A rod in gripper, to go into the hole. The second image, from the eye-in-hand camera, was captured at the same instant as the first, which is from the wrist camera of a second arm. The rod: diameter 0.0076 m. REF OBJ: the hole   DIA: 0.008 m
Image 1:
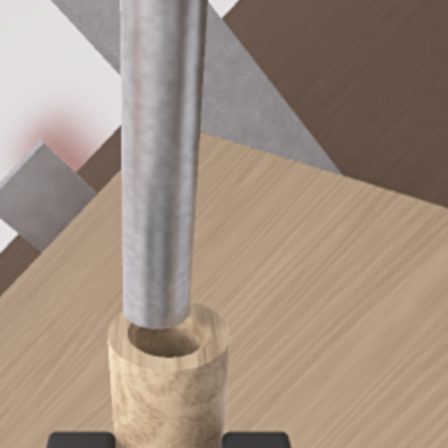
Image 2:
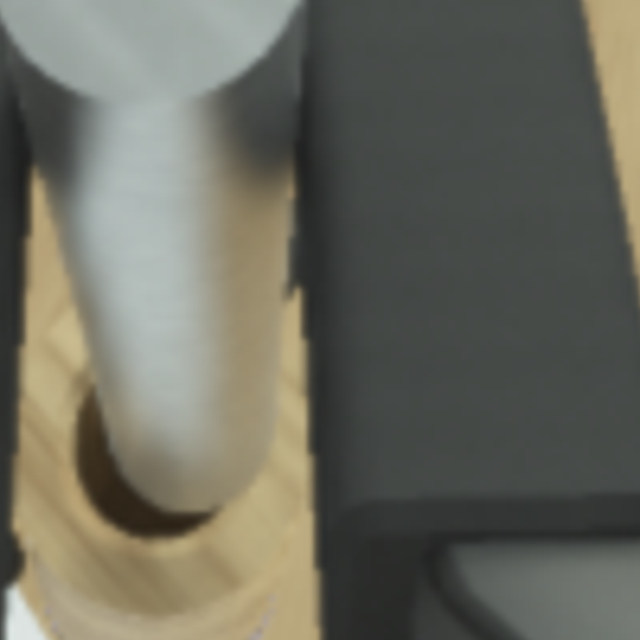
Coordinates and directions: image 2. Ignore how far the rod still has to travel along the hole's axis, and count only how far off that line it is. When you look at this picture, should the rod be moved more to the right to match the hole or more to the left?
left
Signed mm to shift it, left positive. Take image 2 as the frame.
2 mm
